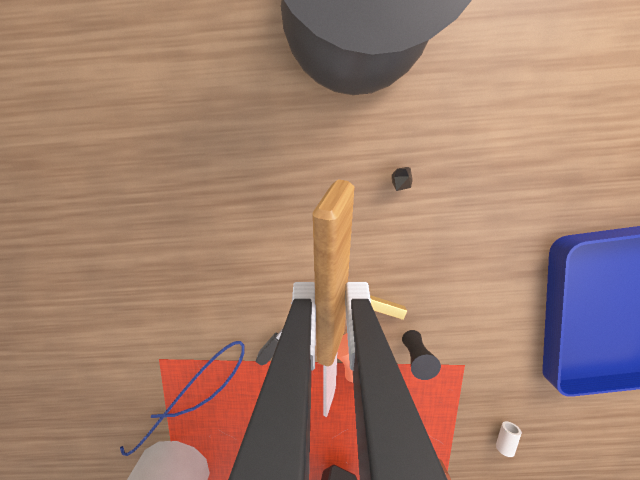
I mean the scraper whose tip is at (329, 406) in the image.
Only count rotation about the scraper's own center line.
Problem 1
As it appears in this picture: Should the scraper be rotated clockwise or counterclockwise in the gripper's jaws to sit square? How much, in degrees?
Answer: counterclockwise, 19.6°
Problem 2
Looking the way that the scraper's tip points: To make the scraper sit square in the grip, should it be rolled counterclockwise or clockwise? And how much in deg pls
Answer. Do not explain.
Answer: counterclockwise, 19.6°
